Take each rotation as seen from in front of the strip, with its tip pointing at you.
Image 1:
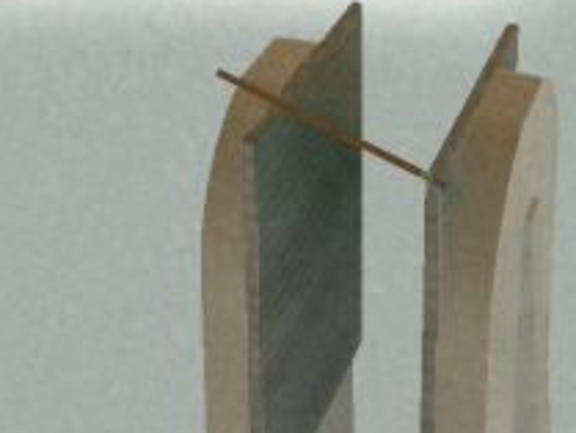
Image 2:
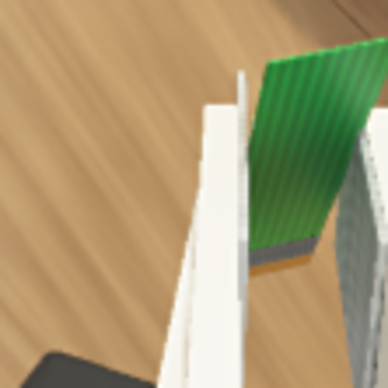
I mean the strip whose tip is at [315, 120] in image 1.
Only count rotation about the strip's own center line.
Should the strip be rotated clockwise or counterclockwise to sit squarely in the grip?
Counterclockwise
